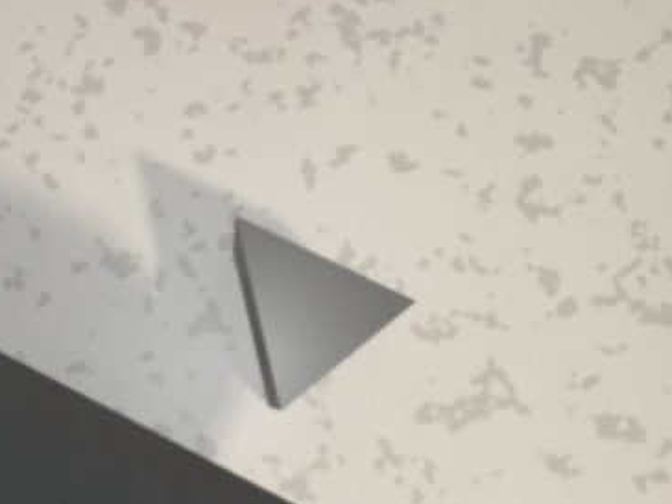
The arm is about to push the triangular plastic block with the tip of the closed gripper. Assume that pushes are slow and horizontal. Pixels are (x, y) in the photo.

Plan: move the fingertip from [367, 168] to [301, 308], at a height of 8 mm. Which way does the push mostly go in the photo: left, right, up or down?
down

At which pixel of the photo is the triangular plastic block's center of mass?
[300, 317]

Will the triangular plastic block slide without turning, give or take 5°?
Yes
